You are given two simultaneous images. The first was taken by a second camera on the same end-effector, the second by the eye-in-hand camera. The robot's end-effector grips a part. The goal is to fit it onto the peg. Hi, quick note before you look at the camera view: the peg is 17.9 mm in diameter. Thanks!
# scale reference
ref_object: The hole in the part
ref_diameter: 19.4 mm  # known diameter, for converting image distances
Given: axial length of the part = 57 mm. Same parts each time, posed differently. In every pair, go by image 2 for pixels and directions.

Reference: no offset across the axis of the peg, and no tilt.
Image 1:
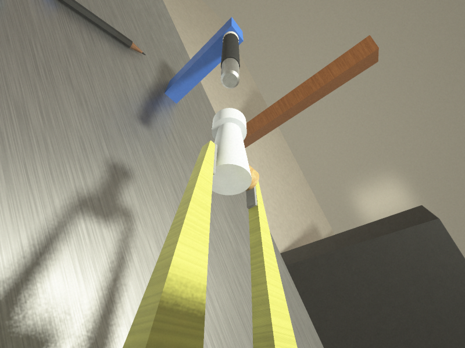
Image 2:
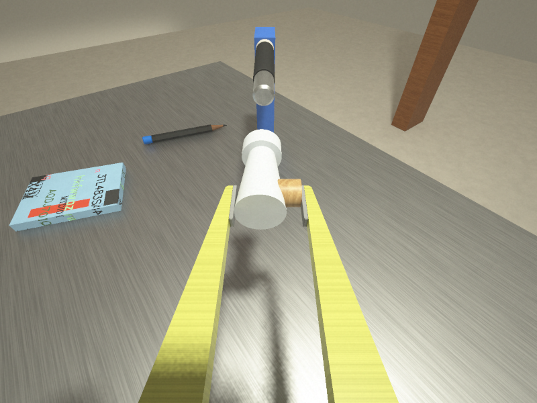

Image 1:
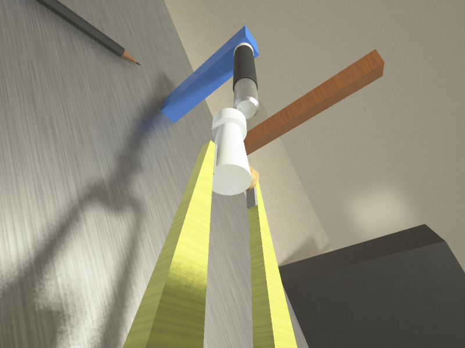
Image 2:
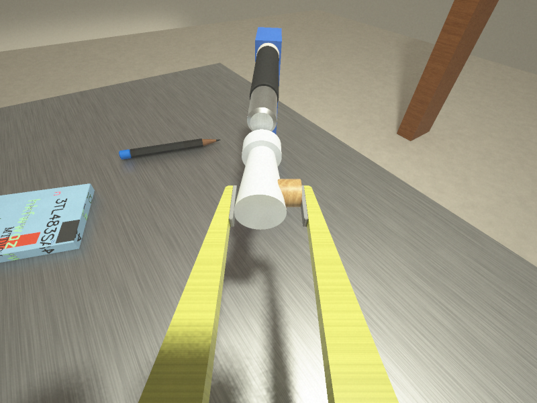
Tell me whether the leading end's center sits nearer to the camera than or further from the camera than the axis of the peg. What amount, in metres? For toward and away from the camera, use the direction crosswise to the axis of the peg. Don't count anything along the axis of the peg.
Further, 0.0156 m
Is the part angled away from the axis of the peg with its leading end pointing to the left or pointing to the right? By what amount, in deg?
Left, 1.8°
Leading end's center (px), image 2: (262, 145)

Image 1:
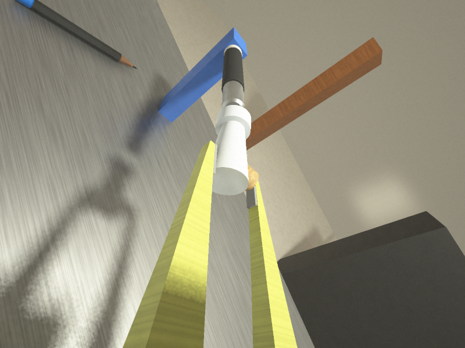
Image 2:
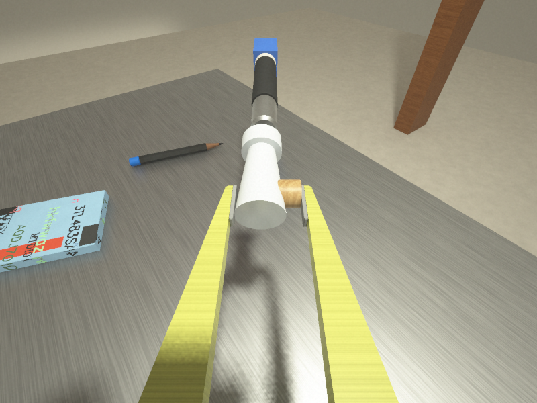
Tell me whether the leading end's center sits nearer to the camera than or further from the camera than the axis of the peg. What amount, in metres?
Nearer, 0.0021 m
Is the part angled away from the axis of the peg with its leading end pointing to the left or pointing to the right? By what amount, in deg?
Left, 0.3°
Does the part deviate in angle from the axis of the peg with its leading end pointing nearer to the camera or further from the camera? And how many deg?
Nearer, 6.8°
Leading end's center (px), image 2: (261, 139)

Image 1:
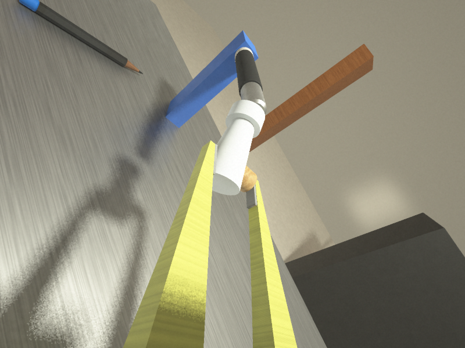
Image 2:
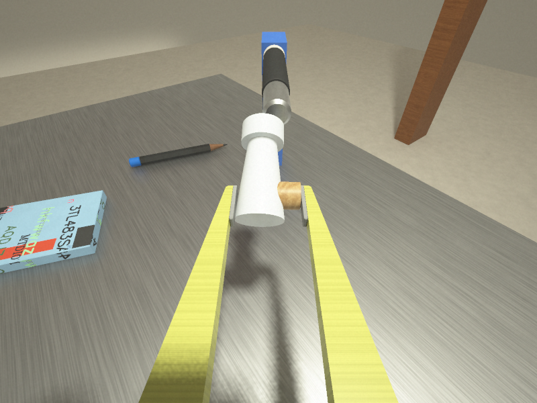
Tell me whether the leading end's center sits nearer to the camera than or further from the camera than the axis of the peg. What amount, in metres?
Further, 0.0011 m
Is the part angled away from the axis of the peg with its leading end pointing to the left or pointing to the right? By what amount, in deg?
Right, 2.0°
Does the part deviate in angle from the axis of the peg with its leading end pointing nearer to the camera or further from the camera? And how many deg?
Nearer, 26.7°
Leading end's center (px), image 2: (263, 126)

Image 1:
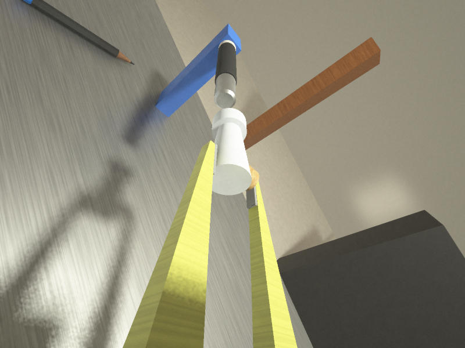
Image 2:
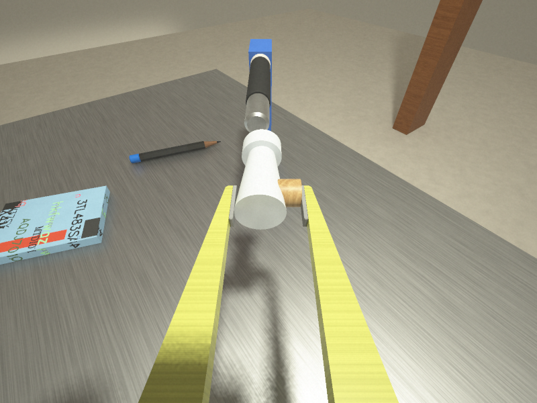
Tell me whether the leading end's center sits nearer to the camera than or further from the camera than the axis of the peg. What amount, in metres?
Nearer, 0.0016 m
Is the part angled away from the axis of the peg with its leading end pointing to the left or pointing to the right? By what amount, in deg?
Left, 0.1°
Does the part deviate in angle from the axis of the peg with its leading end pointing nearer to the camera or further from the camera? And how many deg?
Nearer, 0.1°
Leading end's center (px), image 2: (262, 145)

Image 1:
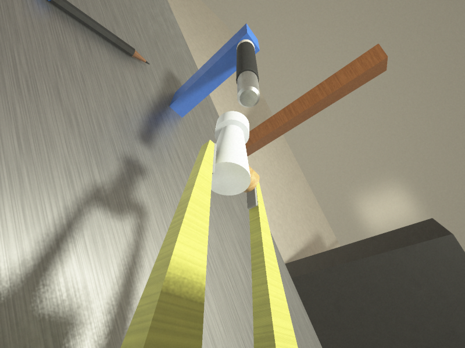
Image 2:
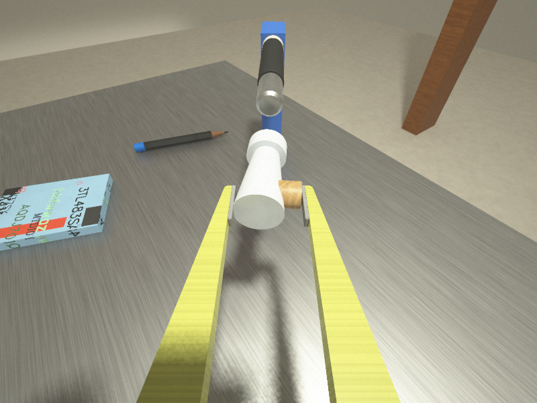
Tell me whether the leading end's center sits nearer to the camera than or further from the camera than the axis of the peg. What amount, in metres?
Further, 0.0154 m
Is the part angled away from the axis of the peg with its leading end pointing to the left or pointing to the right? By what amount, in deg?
Right, 2.9°
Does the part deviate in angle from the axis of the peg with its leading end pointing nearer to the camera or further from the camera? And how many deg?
Nearer, 0.2°
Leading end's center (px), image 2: (267, 145)
